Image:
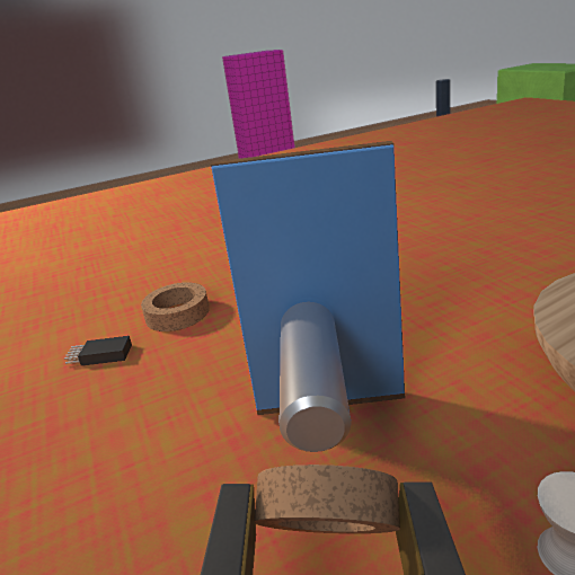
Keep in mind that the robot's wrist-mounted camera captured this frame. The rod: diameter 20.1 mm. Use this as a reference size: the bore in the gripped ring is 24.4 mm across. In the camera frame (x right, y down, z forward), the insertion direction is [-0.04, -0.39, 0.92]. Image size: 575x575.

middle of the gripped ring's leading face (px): (327, 478)
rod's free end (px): (315, 429)
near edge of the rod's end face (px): (313, 406)
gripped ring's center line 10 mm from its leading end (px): (326, 521)
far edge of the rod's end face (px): (317, 451)
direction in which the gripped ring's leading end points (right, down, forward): [0.04, -0.83, 0.56]
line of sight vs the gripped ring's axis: 81°
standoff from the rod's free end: 10.1 mm
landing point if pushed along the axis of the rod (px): (324, 449)
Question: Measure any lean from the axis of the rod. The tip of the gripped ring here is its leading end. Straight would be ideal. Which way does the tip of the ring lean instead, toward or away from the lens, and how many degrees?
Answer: Toward the lens, 33°
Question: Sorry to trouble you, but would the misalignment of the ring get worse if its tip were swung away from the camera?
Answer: No
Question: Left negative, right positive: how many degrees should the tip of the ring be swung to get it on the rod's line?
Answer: -7°
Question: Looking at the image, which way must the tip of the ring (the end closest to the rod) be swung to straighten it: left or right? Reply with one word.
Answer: left
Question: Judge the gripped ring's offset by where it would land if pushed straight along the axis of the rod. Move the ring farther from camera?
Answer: No
